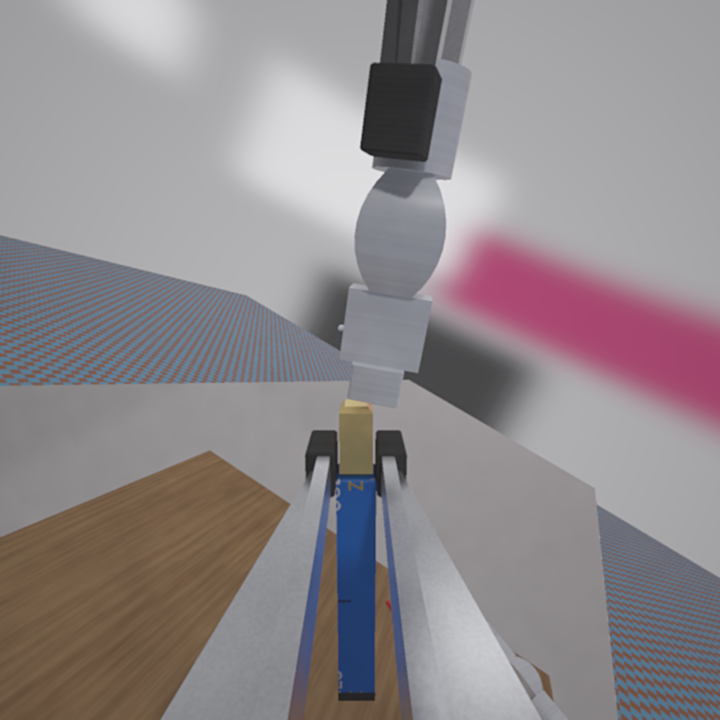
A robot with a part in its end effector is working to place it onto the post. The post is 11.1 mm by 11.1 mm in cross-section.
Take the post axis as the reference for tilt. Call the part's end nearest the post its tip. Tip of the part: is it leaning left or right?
Left.
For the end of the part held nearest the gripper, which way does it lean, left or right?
right
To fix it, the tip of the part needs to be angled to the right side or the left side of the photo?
It needs to be angled to the right side.
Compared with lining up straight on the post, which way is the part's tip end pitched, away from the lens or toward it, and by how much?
Away from the lens, 8°
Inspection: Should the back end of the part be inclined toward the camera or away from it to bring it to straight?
The back end should be inclined 8° away from the camera.
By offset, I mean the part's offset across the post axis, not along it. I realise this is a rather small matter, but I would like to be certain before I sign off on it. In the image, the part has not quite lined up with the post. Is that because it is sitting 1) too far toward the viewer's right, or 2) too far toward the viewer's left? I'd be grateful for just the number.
1
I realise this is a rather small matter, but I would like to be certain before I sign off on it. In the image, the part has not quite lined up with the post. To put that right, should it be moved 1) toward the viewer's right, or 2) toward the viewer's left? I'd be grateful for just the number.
2
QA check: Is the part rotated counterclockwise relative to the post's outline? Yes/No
No
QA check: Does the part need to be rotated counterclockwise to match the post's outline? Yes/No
Yes
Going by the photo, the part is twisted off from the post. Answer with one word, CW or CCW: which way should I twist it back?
CCW
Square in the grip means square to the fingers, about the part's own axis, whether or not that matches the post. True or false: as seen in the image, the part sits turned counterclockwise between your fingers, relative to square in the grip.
True
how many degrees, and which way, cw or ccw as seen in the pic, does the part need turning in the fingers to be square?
13° cw
